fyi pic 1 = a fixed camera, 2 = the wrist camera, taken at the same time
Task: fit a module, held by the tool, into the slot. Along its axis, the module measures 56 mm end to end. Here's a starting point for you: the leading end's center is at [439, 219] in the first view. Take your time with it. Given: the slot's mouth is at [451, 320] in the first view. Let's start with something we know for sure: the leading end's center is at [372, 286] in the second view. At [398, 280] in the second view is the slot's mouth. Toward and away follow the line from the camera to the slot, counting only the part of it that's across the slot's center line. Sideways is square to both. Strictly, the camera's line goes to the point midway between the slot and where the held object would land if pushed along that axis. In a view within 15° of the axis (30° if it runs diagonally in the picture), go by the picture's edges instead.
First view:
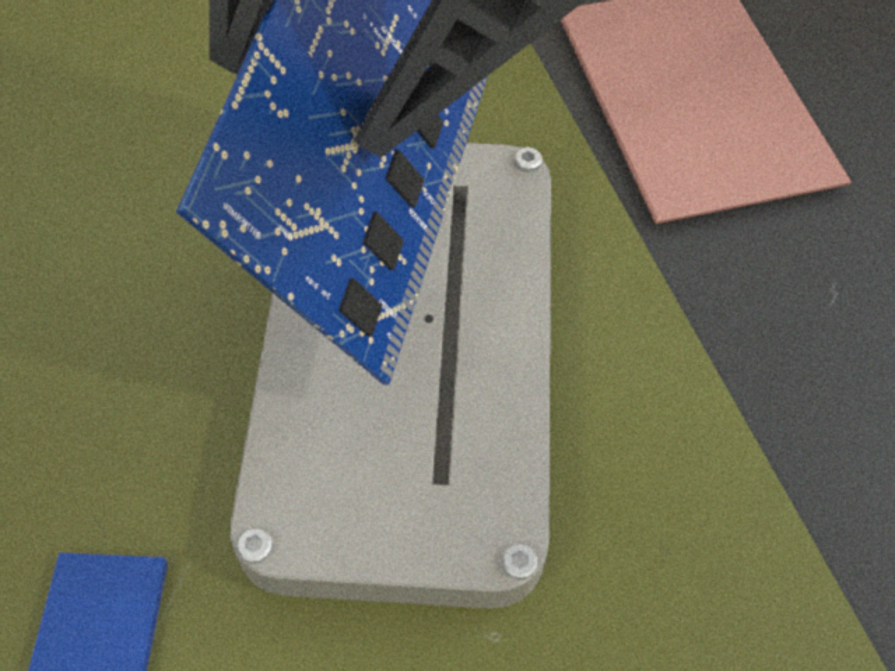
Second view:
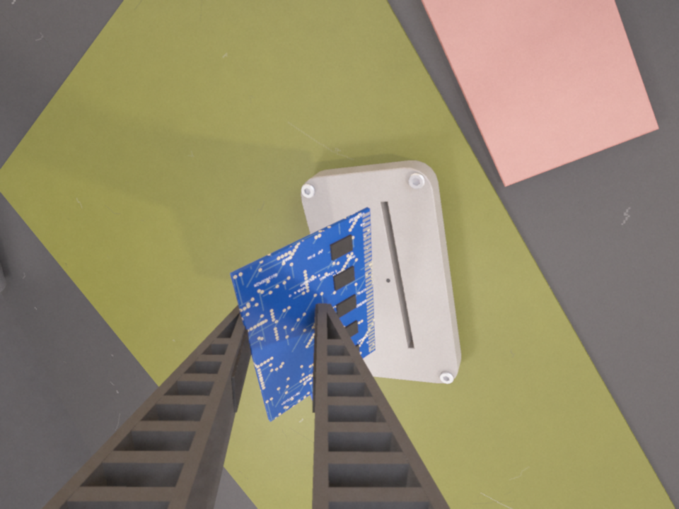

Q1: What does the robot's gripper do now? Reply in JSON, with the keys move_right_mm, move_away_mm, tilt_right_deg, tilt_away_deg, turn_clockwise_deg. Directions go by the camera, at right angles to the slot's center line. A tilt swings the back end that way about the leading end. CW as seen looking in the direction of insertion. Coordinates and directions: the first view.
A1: {"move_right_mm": 2.8, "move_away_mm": -9.8, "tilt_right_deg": 30, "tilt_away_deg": -1, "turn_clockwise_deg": -14}
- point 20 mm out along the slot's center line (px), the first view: [452, 264]
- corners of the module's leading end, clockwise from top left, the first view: [480, 83], [486, 82], [392, 377], [385, 377]
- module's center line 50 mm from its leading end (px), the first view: [288, 46]
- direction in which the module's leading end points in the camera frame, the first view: [0.49, 0.48, 0.73]
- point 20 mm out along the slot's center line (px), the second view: [384, 304]
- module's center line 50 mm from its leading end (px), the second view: [267, 348]
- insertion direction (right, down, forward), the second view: [0.39, -0.45, 0.80]
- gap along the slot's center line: 21.6 mm
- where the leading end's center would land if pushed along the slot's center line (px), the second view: [387, 261]
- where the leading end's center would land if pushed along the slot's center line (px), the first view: [438, 282]
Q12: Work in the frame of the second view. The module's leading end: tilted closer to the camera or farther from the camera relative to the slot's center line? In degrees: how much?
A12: closer, 19 degrees
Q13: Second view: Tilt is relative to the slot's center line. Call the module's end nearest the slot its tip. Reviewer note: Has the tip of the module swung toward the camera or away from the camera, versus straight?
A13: The tip has swung 19° toward the camera.
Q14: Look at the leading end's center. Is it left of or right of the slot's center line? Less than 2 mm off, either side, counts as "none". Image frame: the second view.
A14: left
